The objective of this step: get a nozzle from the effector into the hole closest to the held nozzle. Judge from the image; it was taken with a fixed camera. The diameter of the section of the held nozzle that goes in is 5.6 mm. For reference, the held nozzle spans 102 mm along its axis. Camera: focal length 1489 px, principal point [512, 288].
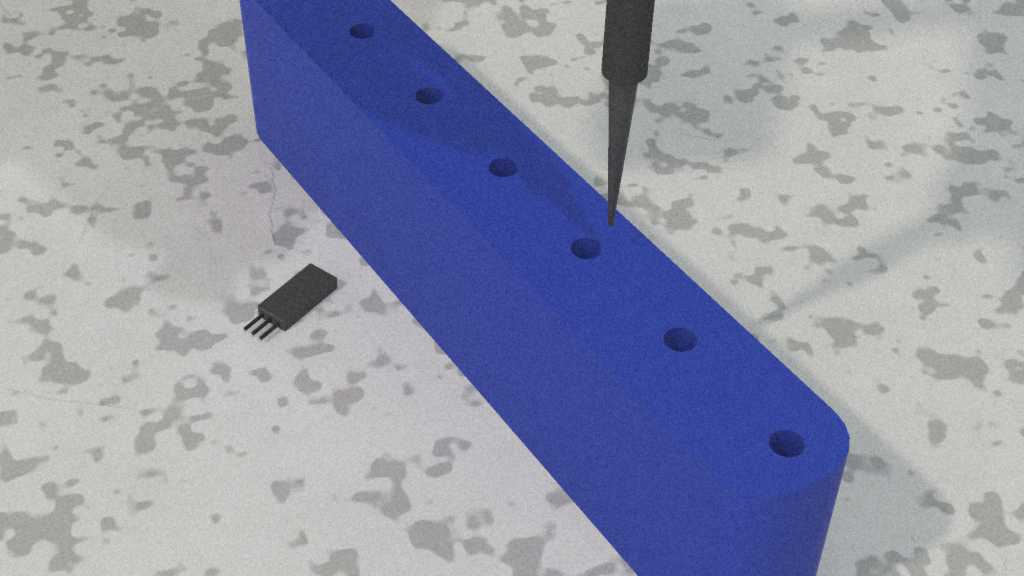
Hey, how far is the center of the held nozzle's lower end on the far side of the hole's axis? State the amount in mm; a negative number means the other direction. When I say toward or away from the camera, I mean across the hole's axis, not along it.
-1
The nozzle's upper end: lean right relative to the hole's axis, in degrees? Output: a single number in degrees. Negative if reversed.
0
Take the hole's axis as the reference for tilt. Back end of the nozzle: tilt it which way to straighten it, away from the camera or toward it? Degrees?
Toward the camera, 2°
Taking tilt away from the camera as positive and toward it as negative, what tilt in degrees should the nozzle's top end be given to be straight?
-2°
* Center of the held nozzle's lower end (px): [610, 224]
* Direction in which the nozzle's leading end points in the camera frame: [-0.02, 0.74, 0.67]
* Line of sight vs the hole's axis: 48°
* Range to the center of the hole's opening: 30.4 cm
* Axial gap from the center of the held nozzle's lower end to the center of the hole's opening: 7 mm
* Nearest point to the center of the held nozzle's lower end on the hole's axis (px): [588, 221]
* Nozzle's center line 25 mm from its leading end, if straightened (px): [618, 125]
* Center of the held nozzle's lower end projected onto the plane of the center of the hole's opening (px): [608, 252]
